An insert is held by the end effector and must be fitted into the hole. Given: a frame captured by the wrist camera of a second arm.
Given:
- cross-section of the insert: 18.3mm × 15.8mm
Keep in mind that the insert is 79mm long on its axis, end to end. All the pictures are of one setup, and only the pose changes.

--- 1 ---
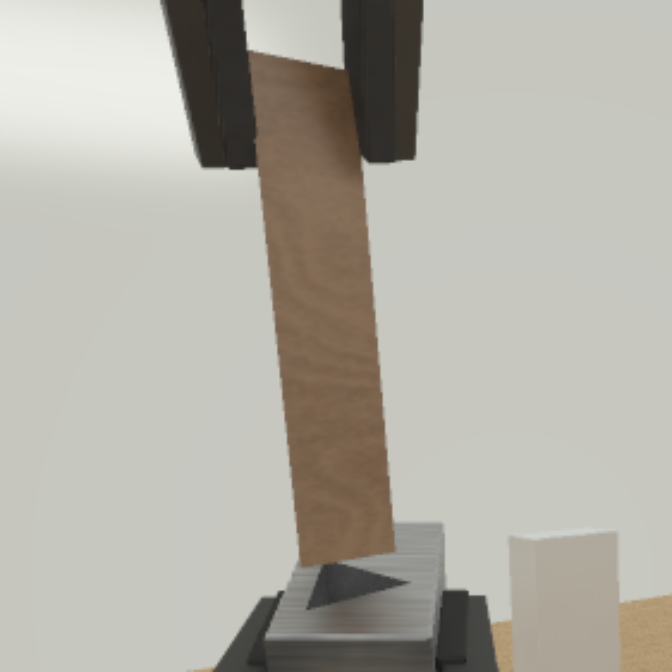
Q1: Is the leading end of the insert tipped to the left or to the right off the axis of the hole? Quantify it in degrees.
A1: 0°
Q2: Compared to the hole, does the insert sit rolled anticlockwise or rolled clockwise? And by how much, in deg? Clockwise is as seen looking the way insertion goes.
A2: anticlockwise, 8°
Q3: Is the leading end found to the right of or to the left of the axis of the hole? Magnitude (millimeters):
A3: left, 1.7 mm
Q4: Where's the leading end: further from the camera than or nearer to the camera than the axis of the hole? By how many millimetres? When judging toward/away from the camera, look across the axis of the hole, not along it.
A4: further, 1.4 mm
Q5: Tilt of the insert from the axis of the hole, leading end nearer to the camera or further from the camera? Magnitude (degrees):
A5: nearer, 17°
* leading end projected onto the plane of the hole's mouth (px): [337, 580]

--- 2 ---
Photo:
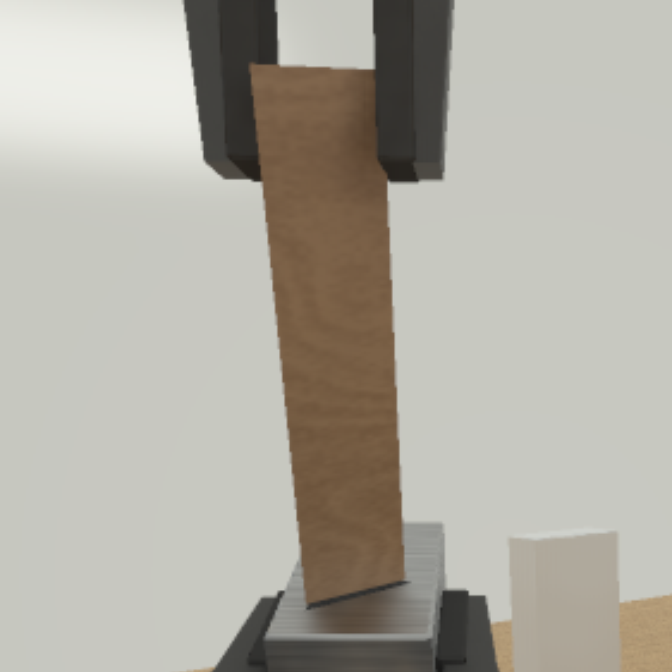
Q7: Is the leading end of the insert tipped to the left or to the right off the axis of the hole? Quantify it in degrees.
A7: 0°
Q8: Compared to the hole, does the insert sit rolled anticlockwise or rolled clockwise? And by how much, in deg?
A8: 0°
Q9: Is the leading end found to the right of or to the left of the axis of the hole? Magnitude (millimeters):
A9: left, 0.3 mm
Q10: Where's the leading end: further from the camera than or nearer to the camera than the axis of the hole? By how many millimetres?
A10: further, 0.1 mm
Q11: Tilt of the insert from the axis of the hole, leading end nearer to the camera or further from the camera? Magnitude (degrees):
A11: 0°
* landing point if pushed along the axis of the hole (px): [345, 583]

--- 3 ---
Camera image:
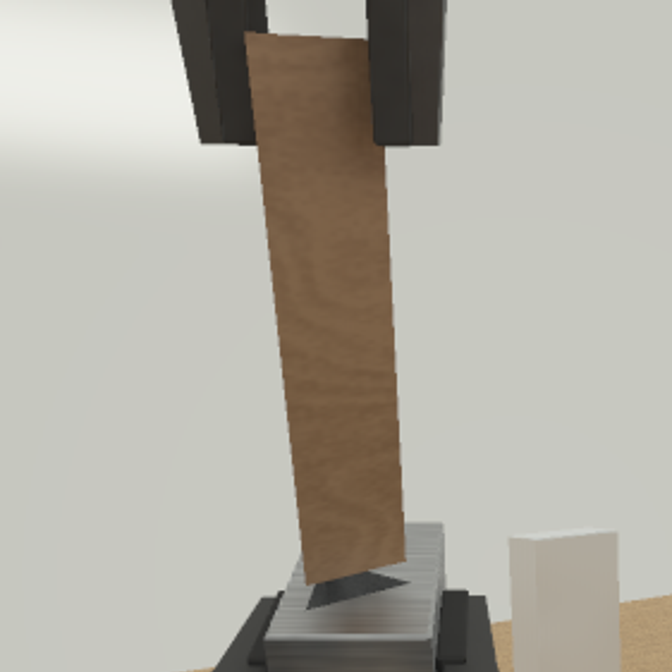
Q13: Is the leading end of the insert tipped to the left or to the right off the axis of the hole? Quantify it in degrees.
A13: 0°
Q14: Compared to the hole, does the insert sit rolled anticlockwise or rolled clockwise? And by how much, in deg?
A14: 0°
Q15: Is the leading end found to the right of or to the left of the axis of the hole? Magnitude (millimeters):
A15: 0.0 mm
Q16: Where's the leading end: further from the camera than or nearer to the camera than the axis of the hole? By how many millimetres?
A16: 0.0 mm
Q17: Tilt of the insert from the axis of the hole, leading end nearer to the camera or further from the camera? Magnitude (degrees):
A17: 0°
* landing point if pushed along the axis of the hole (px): [347, 583]

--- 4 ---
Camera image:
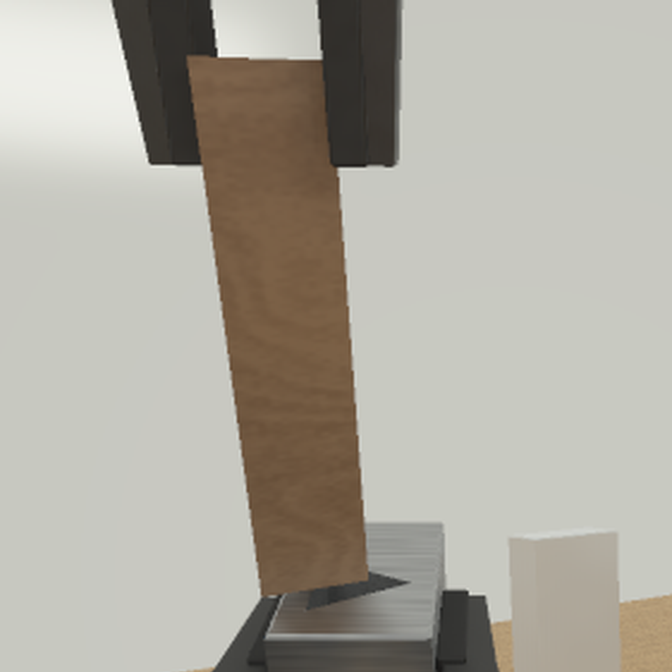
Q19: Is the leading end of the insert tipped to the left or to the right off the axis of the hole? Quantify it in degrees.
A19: 0°
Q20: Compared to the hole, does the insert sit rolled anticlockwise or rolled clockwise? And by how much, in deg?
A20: clockwise, 11°
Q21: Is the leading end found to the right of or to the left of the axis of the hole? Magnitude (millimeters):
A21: left, 6.2 mm
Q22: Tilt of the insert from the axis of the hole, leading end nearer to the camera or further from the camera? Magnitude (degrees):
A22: 0°
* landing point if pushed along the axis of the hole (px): [311, 583]

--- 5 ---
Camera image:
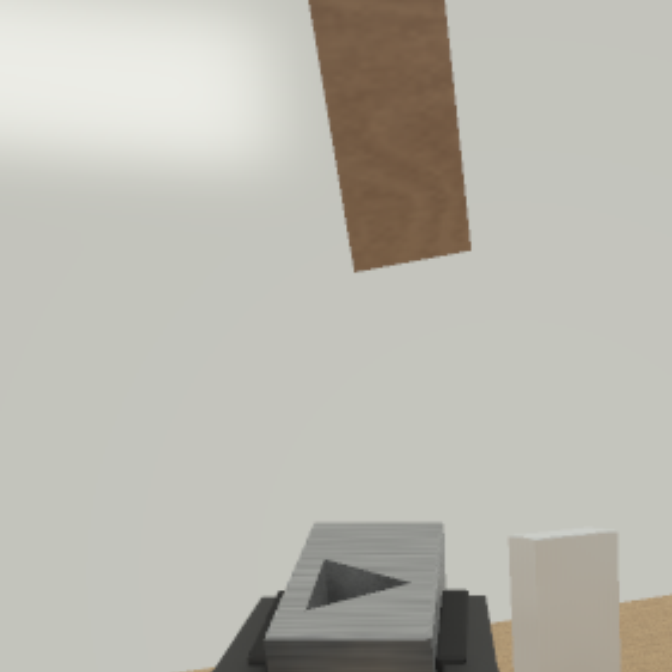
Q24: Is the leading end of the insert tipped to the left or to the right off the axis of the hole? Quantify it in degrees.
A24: right, 6°
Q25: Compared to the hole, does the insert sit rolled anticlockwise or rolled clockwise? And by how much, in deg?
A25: 0°
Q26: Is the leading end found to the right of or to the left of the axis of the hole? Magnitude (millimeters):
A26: right, 11.5 mm
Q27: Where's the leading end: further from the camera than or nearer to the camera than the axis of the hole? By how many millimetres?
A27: nearer, 6.3 mm
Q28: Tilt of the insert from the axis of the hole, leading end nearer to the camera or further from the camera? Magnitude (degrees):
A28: further, 1°
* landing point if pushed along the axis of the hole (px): [414, 595]

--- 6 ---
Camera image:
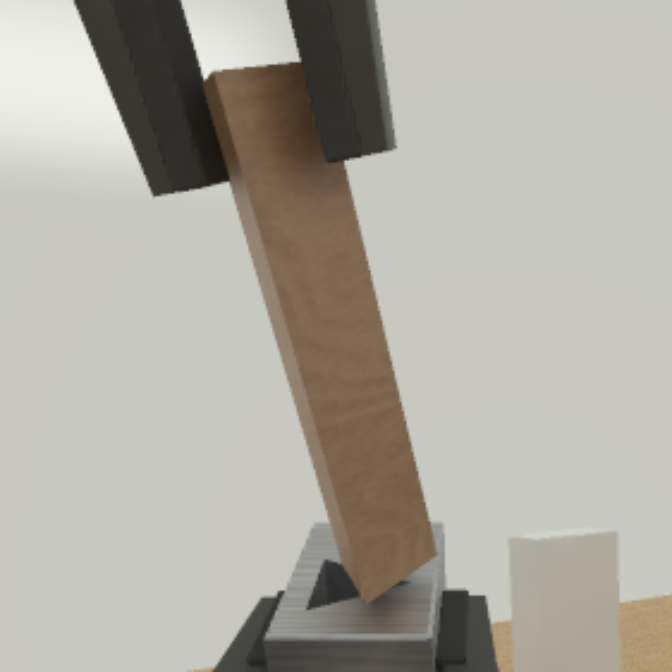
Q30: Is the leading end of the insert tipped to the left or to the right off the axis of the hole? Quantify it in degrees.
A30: right, 10°
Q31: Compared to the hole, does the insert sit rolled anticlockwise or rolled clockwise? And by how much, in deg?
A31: anticlockwise, 21°
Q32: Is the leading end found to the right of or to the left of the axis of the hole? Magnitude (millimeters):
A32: right, 6.2 mm
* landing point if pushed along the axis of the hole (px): [382, 581]

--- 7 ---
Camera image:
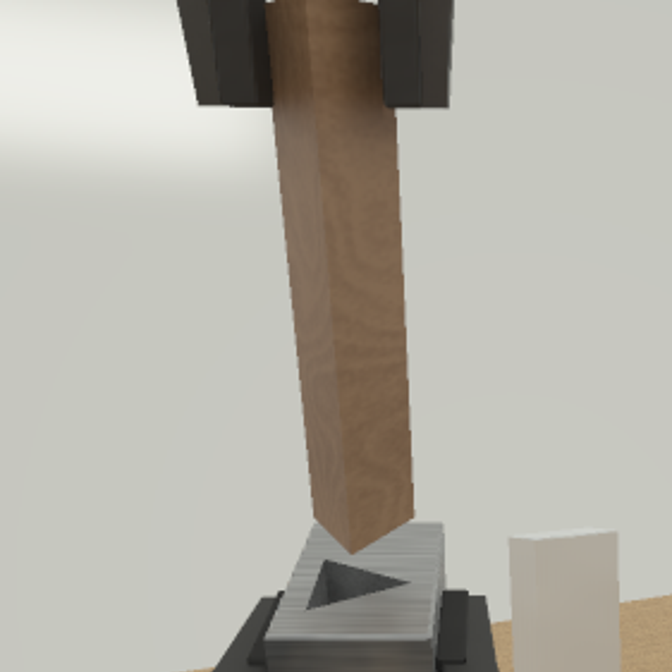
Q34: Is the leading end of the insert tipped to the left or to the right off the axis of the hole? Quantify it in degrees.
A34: 0°
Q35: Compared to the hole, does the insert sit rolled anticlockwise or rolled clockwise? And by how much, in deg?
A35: anticlockwise, 30°
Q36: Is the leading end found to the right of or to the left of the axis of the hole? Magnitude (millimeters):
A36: right, 3.0 mm
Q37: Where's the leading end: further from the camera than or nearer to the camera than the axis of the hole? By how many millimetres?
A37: further, 2.9 mm
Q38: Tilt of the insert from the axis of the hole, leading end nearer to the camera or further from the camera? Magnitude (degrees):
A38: 0°
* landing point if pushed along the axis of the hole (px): [363, 574]

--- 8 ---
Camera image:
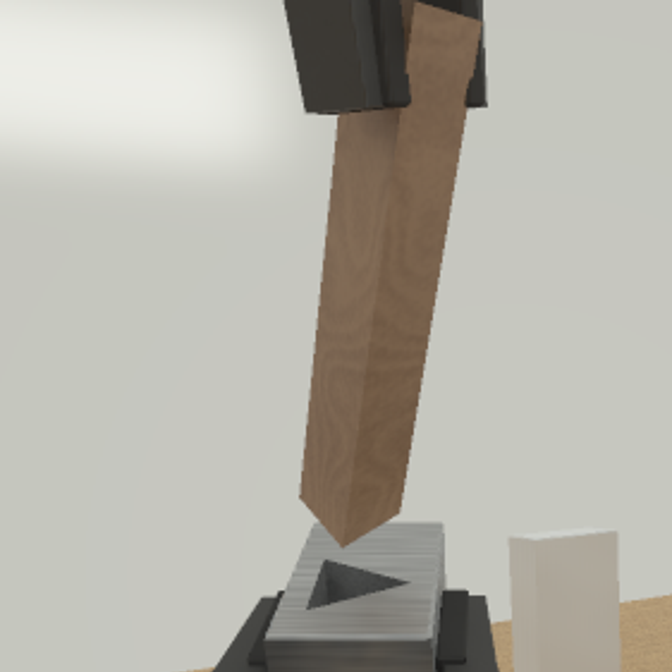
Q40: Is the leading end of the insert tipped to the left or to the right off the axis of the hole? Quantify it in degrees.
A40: left, 11°
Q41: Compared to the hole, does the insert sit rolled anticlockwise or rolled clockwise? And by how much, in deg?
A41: anticlockwise, 33°
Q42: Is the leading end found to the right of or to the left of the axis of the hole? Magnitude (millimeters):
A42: right, 1.0 mm
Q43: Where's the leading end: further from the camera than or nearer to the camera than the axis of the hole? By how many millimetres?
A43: further, 5.0 mm
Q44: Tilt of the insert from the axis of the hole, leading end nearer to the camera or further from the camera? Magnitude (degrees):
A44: further, 5°
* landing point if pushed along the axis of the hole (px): [352, 570]
